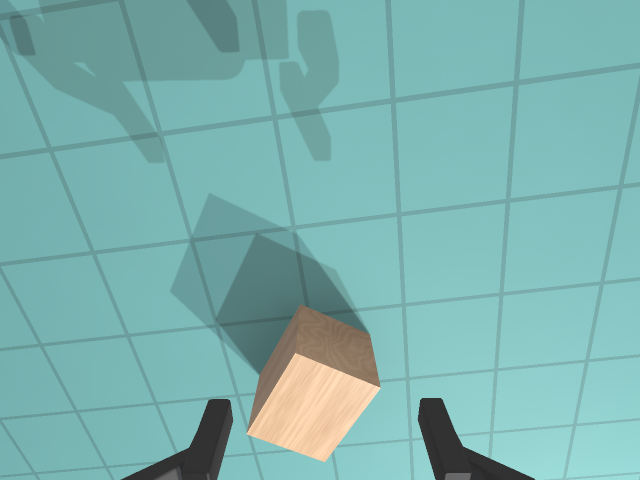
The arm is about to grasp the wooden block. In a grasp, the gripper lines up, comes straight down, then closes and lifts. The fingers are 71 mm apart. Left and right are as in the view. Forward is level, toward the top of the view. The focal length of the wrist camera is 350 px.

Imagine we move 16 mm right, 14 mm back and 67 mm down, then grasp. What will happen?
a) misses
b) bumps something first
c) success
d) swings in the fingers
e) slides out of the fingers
b

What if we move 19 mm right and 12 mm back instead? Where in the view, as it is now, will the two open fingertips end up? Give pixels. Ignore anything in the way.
(283, 432) and (464, 431)

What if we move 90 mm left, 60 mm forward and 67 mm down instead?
(72, 207) and (215, 205)

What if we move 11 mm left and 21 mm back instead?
(210, 447) and (386, 447)

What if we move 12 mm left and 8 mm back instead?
(202, 425) and (384, 424)

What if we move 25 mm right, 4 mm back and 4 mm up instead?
(295, 428) and (486, 427)

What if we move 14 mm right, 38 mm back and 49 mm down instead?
(284, 387) and (413, 386)

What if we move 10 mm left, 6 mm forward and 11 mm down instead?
(212, 375) and (387, 374)
